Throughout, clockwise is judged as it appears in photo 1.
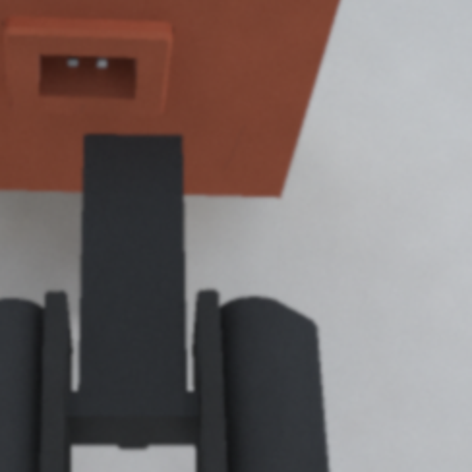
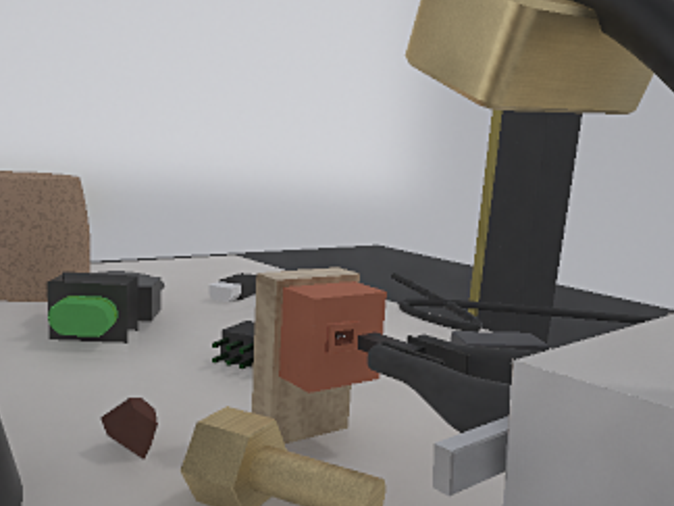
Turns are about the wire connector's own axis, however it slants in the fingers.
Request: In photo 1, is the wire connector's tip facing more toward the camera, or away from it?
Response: away
